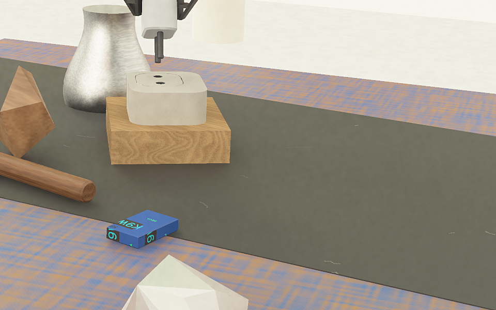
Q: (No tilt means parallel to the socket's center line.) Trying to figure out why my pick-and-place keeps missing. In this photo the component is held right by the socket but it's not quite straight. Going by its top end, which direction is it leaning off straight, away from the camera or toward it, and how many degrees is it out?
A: Away from the camera, 21°
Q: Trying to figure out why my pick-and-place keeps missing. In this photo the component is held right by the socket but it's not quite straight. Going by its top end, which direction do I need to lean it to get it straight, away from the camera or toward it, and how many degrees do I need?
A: Toward the camera, 21°
